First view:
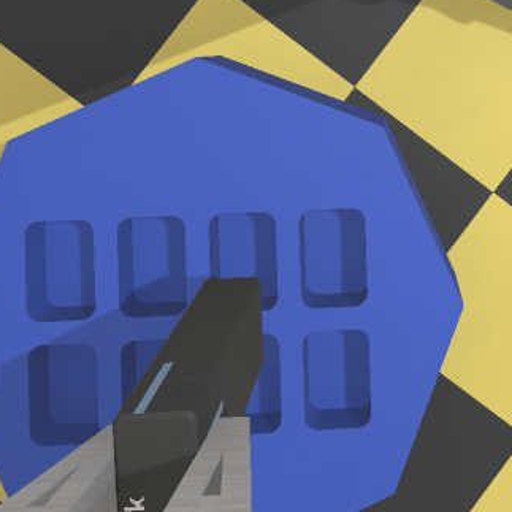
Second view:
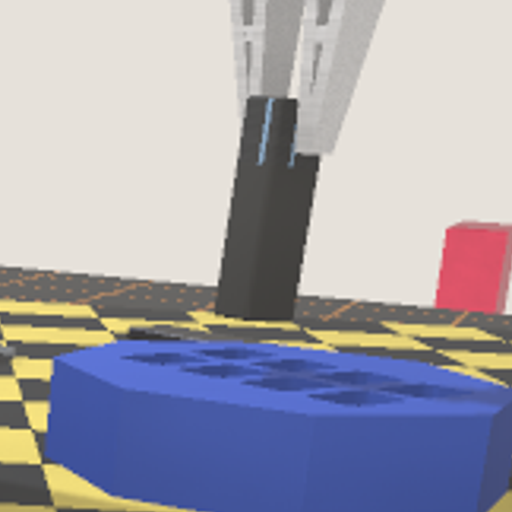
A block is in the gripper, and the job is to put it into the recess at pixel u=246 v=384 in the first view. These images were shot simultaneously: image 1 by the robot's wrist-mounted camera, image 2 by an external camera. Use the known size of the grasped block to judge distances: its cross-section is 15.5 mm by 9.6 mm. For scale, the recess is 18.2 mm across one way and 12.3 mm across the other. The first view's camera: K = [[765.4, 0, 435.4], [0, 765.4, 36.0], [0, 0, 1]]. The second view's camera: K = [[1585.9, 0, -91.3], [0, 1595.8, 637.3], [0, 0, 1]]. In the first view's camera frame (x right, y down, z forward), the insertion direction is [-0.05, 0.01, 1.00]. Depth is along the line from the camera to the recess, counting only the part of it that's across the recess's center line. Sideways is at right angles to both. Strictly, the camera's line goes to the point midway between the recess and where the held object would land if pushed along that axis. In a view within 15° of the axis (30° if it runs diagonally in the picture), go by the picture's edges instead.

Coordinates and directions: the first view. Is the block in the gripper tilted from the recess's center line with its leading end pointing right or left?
left
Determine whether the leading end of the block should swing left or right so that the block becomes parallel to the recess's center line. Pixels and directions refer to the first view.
right
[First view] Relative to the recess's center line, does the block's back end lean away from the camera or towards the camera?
away
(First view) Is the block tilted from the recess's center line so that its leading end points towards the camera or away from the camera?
towards
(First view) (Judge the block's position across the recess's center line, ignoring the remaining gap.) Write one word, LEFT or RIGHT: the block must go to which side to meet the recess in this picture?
RIGHT
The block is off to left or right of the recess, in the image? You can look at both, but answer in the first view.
Left
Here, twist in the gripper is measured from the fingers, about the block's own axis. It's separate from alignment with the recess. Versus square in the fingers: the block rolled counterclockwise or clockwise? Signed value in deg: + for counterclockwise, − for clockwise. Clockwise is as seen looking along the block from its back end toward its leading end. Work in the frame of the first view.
0.0
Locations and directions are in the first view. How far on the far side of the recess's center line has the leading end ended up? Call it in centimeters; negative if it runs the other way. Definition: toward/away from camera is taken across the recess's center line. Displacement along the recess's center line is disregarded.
-1.36
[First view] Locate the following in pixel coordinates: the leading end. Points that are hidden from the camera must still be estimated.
(234, 321)
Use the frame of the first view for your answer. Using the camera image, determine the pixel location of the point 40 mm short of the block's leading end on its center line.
(164, 464)
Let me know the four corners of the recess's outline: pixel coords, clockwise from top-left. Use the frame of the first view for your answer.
(211, 336), (279, 333), (282, 432), (214, 436)
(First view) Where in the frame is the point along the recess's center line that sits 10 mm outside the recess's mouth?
(235, 410)
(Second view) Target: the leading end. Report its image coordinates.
(252, 319)
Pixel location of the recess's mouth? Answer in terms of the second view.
(294, 365)
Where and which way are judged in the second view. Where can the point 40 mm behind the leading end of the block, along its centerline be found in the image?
(286, 116)
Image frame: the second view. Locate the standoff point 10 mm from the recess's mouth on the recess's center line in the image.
(300, 317)
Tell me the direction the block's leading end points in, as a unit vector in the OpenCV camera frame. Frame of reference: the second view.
[-0.11, 0.96, 0.28]
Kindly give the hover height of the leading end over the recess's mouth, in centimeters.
1.02 cm
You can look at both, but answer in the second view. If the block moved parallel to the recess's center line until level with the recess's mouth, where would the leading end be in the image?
(246, 368)
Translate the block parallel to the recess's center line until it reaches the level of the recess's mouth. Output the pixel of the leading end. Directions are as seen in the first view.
(245, 301)
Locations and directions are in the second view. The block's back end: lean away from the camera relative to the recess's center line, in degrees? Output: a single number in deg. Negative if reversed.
2.9
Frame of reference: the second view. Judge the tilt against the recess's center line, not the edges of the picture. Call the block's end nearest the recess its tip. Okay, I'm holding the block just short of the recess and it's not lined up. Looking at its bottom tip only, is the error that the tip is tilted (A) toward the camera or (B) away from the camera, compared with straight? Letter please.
A
